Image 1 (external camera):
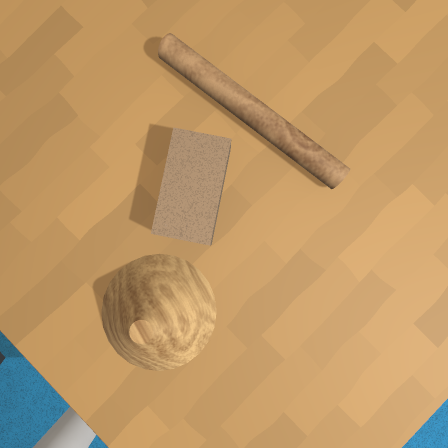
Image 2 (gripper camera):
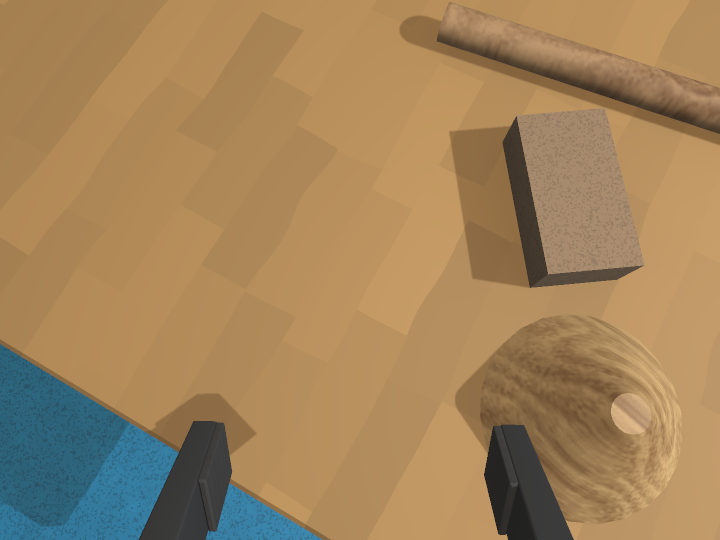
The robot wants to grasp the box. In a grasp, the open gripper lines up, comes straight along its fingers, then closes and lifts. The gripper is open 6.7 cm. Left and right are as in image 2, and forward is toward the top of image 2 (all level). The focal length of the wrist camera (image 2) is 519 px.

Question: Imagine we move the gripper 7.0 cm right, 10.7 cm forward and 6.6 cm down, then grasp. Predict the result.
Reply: A finger hits the box on the way in.

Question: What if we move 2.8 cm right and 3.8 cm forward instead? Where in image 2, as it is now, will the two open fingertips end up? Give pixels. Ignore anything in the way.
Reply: (339, 301) and (580, 304)

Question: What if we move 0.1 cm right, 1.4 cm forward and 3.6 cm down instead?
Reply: (260, 395) and (462, 397)

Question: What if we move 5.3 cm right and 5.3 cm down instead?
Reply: (413, 438) and (600, 440)
